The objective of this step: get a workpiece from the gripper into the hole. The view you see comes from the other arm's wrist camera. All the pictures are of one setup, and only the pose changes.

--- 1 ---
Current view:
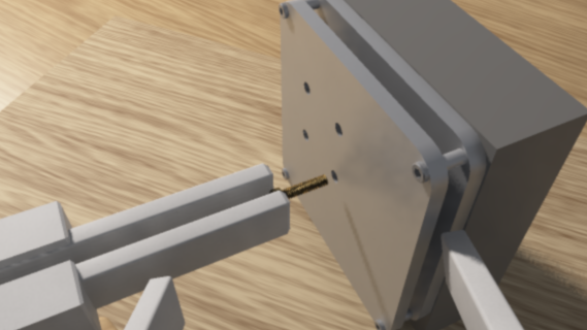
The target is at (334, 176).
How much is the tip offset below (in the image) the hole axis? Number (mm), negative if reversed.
0.0
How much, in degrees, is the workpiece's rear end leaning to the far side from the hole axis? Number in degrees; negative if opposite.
0
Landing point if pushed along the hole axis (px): (334, 176)
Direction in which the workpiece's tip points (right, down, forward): [0.89, -0.31, 0.33]

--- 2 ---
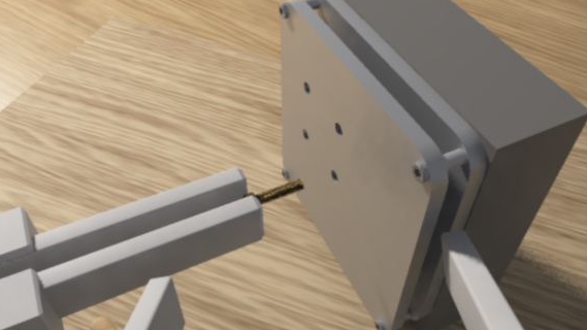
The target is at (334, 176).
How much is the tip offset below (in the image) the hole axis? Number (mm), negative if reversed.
-1.7
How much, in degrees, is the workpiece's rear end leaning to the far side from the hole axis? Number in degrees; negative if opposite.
0
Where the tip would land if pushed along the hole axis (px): (334, 171)
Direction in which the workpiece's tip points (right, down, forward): [0.89, -0.31, 0.33]

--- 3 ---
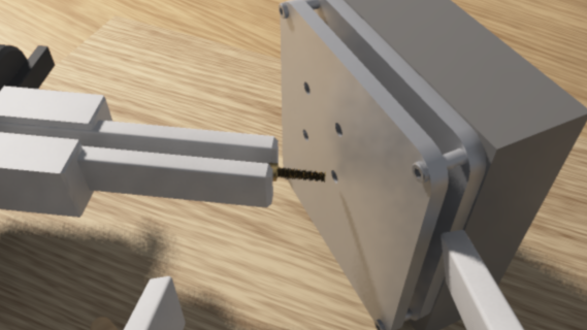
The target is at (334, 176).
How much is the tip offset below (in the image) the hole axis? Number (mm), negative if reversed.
-1.1
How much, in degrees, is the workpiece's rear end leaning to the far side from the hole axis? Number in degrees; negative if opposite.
21
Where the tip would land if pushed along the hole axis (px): (334, 173)
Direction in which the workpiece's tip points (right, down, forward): [0.99, 0.09, -0.05]

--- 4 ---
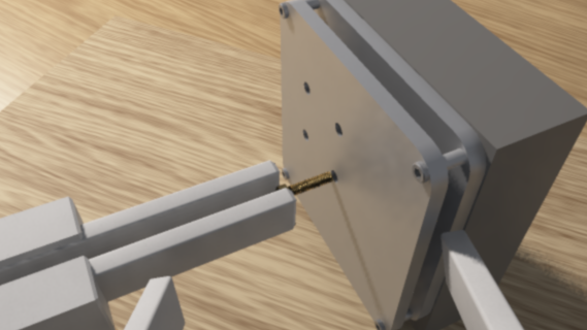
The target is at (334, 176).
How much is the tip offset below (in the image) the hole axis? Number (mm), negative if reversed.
-0.5
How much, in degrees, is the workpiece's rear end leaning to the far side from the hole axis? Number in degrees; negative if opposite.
0
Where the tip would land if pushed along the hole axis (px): (330, 176)
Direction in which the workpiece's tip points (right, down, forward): [0.89, -0.31, 0.33]

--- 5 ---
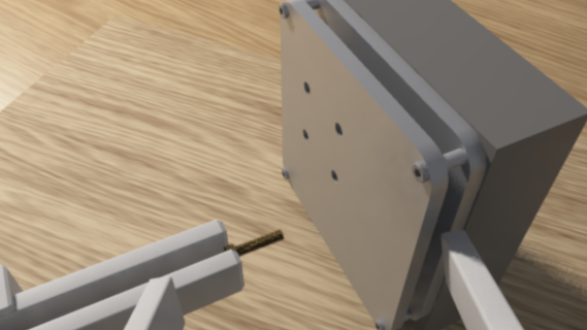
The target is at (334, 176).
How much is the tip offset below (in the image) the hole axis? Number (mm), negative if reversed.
14.7
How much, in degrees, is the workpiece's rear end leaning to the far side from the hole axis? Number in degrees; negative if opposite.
0
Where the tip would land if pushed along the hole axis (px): (341, 210)
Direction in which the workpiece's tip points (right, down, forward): [0.90, -0.30, 0.32]

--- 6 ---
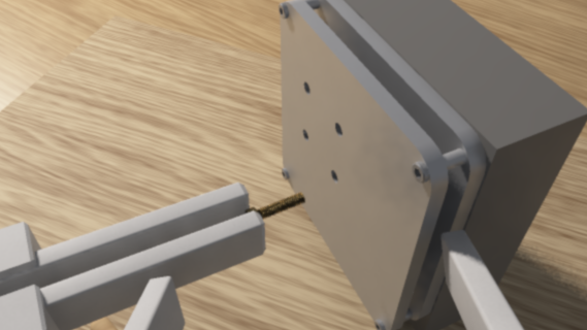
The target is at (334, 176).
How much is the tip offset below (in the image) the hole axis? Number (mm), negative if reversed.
3.6
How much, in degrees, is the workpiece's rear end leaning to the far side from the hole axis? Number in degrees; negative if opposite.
2
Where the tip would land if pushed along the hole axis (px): (338, 184)
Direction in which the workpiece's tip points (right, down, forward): [0.89, -0.33, 0.30]

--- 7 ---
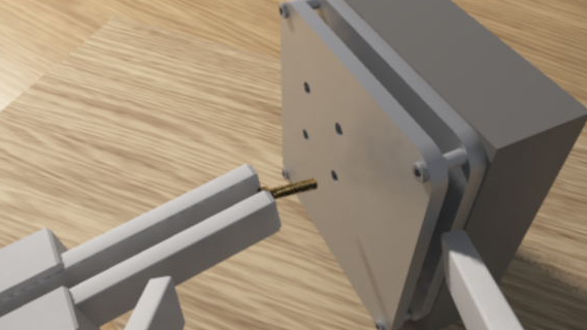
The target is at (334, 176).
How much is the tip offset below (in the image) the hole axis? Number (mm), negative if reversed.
0.0
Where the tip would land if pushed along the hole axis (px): (334, 176)
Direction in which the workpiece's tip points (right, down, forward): [0.92, -0.21, 0.32]

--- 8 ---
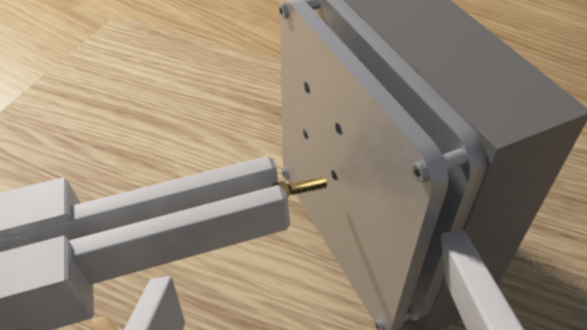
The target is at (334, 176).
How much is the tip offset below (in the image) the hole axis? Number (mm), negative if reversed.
1.0
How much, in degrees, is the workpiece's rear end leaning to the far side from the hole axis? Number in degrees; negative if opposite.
-18
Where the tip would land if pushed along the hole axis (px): (334, 179)
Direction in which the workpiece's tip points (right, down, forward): [0.80, -0.11, 0.59]
